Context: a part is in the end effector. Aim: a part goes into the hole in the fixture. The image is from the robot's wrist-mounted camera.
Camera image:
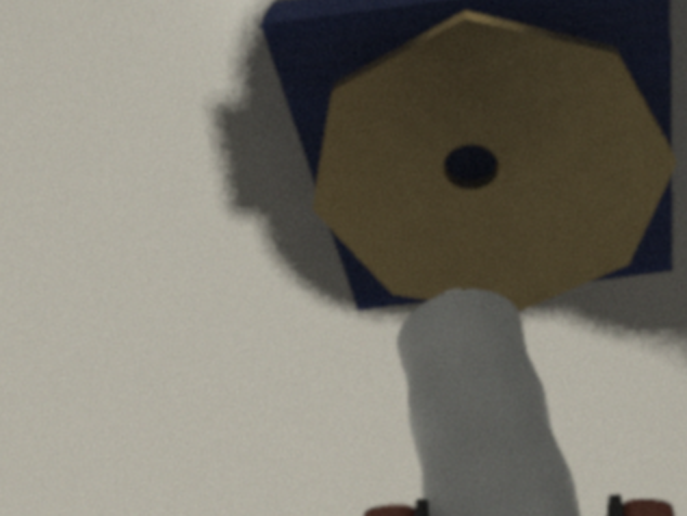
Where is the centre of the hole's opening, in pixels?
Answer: (471, 167)
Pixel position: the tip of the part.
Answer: (452, 304)
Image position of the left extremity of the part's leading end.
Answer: (432, 307)
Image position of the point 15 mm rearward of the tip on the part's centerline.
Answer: (473, 392)
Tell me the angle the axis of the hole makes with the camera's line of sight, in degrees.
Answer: 36
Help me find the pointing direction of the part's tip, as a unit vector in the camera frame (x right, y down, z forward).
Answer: [-0.24, -0.58, 0.78]
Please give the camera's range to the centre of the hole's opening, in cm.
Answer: 12.5 cm
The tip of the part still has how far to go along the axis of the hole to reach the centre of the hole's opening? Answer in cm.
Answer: 2.29 cm
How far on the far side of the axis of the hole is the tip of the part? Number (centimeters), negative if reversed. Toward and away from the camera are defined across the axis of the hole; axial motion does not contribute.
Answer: 0.61
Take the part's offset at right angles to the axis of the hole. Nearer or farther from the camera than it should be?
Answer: farther
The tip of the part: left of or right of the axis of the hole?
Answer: left
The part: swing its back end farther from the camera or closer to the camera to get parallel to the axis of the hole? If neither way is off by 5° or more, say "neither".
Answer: neither
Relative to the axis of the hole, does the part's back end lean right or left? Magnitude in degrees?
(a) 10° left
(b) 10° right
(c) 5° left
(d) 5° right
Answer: b
